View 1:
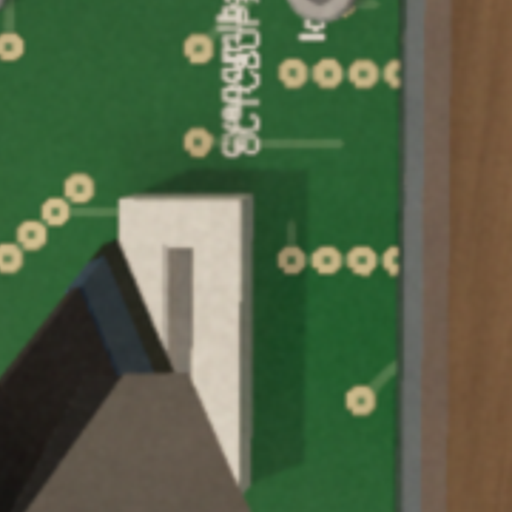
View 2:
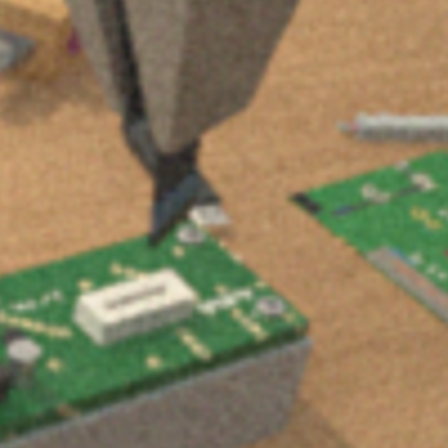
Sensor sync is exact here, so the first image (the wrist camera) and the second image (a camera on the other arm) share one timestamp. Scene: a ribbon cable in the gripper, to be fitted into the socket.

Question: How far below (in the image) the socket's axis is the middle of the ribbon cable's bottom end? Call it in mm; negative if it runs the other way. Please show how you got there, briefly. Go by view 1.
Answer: Leading end at (152, 339), socket at (179, 349)
Gap along the axis ≈ 15.6 mm
Pushed straight in, it lands at (200, 307)
Its miss has a component of 42.3 px up in the image
Scale that way ≈ 14.23 px/mm
Offset = 42.3 / 14.23 = 3.0 mm
Final answer: -3.0
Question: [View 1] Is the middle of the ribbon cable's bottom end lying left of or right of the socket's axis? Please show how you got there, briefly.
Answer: Leading end at (152, 339), socket at (179, 349)
Gap along the axis ≈ 15.6 mm
Pushed straight in, it lands at (200, 307)
Its miss has a component of 21.8 px right
Scale that way ≈ 14.36 px/mm
Offset = 21.8 / 14.36 = 1.5 mm
Final answer: right
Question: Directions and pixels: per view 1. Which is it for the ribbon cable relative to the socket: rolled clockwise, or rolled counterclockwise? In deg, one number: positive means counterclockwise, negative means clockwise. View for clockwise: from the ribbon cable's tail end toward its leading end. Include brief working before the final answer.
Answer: Across its leading end, its midline runs from (110, 240) to (192, 435)
Matched to the socket, that would run from (148, 234) to (155, 441)
So it's rolled about 20° counterclockwise
Final answer: 20
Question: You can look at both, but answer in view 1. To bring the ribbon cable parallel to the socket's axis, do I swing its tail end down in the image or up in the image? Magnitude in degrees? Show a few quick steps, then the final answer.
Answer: Leading end at (152, 339)
10 mm back along its center line: (118, 393)
If it were straight, that would be at (114, 363)
The difference has a component of 30.1 px down in the image
At about 17.0 px/mm, that's 30.1 / 17.0 = 1.8 mm
Its tail end leans asin(1.8 / 10) = 10° that way, so its leading end points up in the image
Final answer: up, 10°
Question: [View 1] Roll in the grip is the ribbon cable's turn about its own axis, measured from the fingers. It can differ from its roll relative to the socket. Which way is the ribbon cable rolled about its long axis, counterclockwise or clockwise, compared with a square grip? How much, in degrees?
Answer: counterclockwise, 18°
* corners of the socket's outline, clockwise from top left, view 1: (166, 247), (192, 247), (191, 452), (165, 452)
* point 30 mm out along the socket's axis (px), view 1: (69, 427)
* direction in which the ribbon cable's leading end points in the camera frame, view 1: [-0.05, -0.19, 0.98]
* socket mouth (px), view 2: (137, 296)
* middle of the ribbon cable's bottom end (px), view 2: (172, 228)
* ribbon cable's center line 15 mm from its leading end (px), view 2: (177, 162)
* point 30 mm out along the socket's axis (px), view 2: (169, 159)
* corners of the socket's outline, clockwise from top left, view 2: (103, 303), (166, 284), (171, 289), (109, 308)
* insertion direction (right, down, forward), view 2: [-0.08, 0.78, 0.62]
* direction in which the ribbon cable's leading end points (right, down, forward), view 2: [0.06, 0.71, 0.70]
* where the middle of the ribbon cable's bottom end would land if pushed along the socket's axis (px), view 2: (155, 296)
